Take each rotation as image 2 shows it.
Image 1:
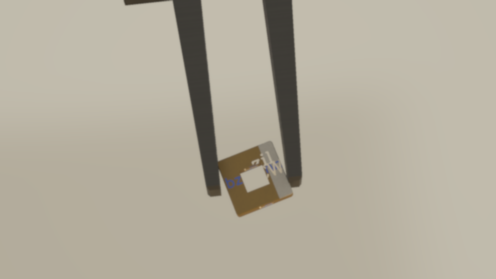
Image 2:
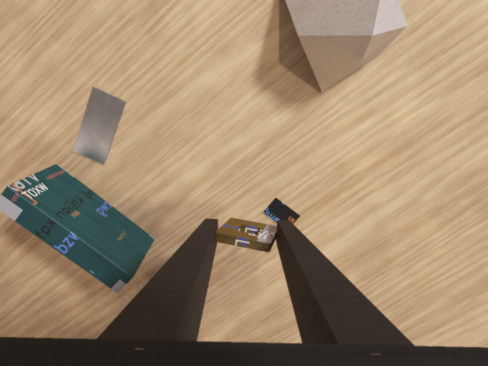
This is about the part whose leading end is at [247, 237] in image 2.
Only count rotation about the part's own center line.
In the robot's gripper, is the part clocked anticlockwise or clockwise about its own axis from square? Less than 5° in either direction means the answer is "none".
clockwise
